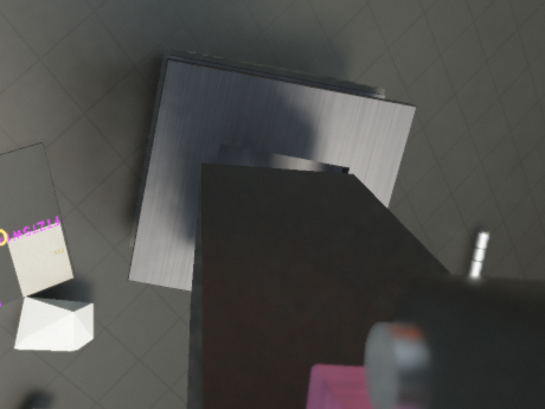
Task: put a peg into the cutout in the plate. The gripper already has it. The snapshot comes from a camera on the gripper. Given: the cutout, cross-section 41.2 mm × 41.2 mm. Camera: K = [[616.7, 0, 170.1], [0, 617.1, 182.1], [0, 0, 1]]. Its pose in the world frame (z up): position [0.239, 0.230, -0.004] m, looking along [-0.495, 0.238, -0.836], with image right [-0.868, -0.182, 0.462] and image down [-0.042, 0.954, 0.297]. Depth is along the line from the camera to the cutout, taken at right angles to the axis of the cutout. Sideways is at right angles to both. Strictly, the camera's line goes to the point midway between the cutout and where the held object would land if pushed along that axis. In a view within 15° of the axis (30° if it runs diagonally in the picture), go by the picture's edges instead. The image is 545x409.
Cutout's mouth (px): (270, 218)
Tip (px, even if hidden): (268, 238)
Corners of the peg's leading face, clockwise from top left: (205, 166), (347, 176), (329, 306), (195, 295)
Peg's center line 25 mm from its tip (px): (280, 274)
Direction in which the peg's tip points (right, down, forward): [0.05, -0.26, 0.96]
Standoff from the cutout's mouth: 25.8 mm
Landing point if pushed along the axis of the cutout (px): (257, 211)
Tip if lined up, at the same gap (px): (284, 245)
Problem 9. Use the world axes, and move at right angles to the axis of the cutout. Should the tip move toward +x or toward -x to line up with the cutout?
-x
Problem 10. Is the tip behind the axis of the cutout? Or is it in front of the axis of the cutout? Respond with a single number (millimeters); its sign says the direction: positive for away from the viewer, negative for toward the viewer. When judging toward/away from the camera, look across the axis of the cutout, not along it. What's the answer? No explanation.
-3.8
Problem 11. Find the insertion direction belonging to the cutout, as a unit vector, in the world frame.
[-0.48, 0.00, -0.88]
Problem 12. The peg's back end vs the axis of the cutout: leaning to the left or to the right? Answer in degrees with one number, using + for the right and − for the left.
-2
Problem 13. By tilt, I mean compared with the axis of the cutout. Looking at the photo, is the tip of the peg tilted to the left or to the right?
To the right.
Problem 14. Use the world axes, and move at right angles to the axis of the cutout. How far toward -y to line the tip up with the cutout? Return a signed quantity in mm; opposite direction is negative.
-1.3
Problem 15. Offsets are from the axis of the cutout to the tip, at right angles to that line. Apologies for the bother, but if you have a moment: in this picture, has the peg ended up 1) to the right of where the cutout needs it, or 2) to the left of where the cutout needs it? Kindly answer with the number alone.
2
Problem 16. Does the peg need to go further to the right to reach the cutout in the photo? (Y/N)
Y
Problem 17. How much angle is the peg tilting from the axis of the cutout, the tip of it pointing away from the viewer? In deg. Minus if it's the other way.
0
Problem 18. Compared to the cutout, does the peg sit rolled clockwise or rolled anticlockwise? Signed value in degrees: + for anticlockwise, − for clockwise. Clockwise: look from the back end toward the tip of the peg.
7
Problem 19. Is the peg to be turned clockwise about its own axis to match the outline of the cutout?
Yes
